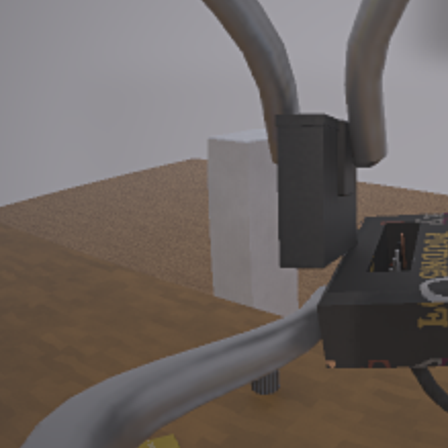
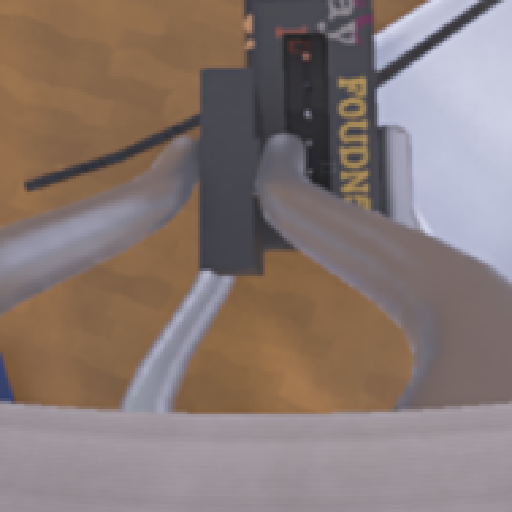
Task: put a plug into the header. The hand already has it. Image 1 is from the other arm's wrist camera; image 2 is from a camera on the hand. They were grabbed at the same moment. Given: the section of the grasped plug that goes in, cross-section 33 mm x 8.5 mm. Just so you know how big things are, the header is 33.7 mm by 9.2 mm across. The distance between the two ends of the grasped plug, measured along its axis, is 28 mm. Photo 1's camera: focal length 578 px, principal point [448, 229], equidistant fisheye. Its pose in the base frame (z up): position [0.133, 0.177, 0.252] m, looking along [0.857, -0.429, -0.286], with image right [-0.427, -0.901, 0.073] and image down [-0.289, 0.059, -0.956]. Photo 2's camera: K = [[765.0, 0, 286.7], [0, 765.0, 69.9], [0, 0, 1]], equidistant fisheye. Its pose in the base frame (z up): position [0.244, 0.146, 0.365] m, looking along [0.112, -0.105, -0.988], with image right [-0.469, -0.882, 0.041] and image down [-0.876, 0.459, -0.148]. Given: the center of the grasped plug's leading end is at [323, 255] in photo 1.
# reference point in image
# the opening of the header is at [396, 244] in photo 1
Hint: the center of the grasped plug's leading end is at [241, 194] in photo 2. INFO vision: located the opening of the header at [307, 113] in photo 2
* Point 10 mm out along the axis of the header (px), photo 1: [393, 202]
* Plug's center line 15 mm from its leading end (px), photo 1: [322, 182]
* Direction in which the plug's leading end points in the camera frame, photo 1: [0.00, 0.99, 0.10]
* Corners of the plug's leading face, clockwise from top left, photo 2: [221, 116], [262, 115], [263, 276], [220, 276]
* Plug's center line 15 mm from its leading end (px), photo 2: [234, 180]
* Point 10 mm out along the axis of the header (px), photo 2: [304, 110]
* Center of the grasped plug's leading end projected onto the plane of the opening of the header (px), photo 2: [244, 193]
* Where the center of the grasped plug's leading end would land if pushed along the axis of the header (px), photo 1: [325, 272]

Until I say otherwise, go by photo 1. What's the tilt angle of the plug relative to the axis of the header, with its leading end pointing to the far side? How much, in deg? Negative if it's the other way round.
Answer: -12

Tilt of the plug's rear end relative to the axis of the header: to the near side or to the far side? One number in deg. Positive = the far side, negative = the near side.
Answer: 12

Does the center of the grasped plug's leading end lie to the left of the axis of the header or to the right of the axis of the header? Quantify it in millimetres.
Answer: 16.3 mm left

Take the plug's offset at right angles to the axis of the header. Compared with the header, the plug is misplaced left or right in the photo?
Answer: Left

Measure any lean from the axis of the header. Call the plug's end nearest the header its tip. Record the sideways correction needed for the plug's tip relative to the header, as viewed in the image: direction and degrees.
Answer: Right, 5°

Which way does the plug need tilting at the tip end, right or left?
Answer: Right

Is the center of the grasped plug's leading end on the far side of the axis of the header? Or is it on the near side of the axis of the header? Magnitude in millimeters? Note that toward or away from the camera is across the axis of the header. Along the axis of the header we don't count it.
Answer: 13.2 mm to the near side

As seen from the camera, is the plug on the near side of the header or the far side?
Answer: near
